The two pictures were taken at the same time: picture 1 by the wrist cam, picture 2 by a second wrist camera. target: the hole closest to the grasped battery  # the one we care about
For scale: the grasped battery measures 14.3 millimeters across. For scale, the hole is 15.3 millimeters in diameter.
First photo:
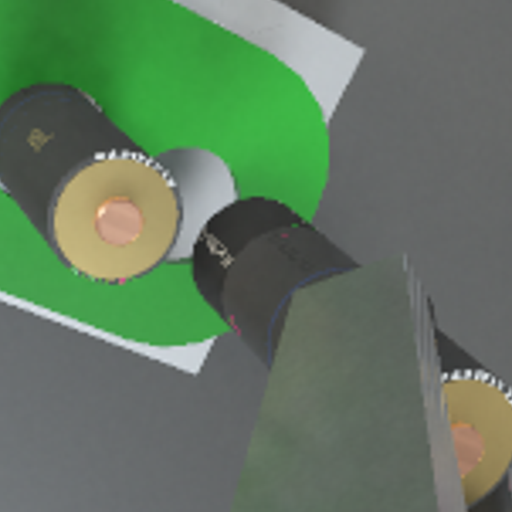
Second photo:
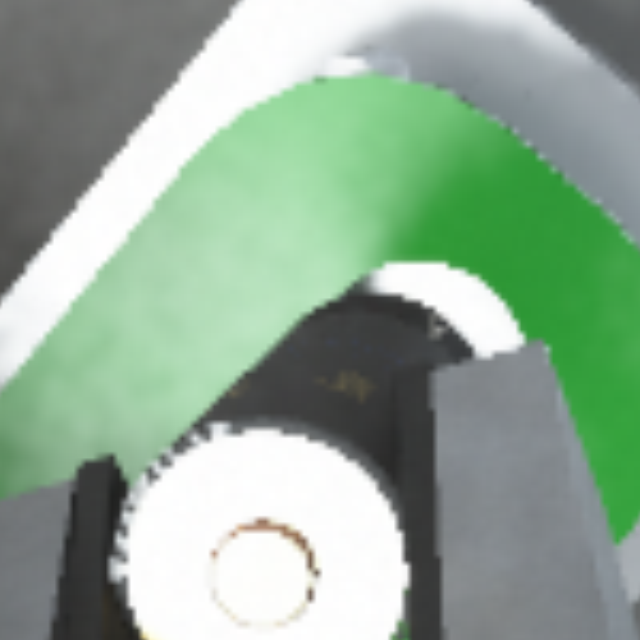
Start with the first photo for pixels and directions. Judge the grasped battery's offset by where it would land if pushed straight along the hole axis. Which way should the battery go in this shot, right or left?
It should go left.
